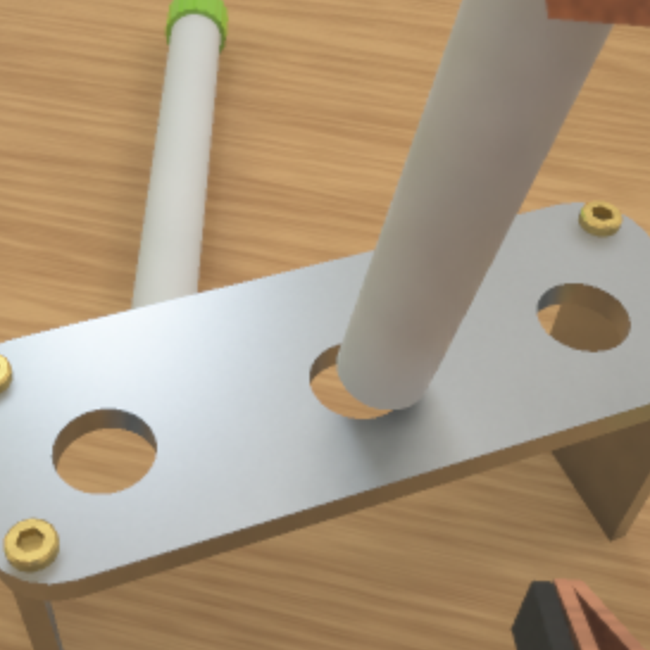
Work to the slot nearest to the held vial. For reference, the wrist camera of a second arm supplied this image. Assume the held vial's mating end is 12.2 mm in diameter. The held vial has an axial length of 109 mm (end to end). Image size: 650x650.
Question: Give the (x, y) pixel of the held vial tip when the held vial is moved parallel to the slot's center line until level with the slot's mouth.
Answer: (380, 381)
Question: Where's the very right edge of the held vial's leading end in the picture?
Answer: (423, 383)
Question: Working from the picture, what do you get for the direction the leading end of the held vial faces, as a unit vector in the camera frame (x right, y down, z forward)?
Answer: [-0.13, 0.53, 0.84]
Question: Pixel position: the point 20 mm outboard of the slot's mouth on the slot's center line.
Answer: (375, 269)
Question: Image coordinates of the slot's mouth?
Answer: (358, 379)
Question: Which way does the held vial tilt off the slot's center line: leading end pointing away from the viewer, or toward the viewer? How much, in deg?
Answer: 5 degrees away
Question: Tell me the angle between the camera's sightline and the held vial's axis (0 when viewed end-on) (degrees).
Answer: 36
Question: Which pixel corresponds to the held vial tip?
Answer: (381, 373)
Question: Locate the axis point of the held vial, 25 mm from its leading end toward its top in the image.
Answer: (435, 247)
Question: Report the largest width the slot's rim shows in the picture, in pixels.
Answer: 98
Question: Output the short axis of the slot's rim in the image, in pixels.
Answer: 76
